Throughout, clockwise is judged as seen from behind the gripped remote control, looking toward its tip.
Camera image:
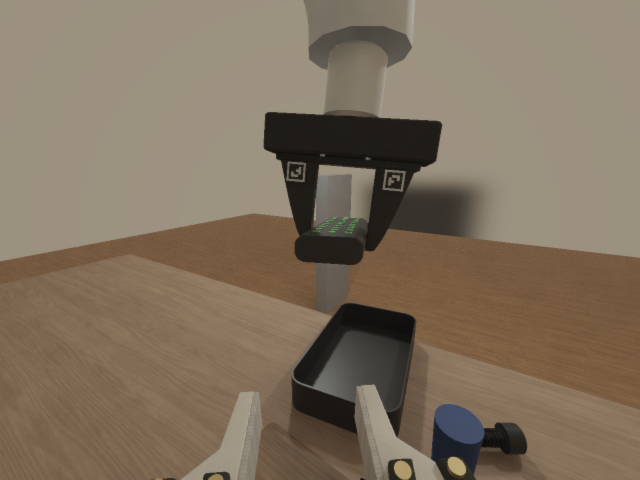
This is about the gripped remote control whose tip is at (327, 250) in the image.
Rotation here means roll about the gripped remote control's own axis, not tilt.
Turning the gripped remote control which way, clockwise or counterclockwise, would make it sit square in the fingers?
counterclockwise
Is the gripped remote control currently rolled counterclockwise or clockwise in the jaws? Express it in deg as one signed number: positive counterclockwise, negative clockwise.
-5
